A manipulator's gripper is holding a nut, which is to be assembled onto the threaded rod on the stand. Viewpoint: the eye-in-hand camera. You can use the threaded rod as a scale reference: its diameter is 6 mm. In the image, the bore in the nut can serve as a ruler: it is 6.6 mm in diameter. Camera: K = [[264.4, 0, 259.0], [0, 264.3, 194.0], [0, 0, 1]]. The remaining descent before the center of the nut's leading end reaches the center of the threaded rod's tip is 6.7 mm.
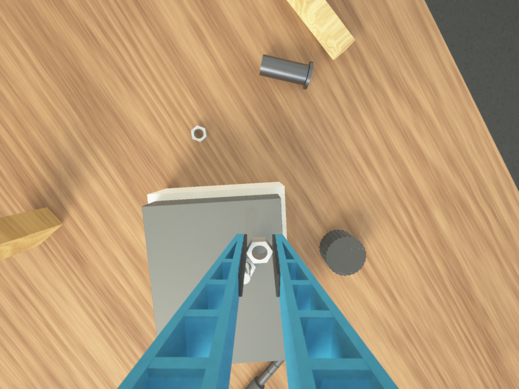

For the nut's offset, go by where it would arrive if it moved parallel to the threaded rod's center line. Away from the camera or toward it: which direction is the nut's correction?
Away from the camera.

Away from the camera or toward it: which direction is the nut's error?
Toward the camera.

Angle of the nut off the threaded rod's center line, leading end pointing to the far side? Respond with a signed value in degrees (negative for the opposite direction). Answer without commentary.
-7.5

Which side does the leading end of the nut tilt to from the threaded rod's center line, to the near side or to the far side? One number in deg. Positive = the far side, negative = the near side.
-7.5
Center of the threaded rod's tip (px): (243, 278)
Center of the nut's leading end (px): (259, 247)
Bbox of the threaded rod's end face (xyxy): [237, 272, 250, 284]
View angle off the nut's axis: 26.0 degrees
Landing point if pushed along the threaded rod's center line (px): (259, 242)
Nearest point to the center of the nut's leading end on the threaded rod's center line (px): (243, 285)
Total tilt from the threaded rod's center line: 7.5 degrees
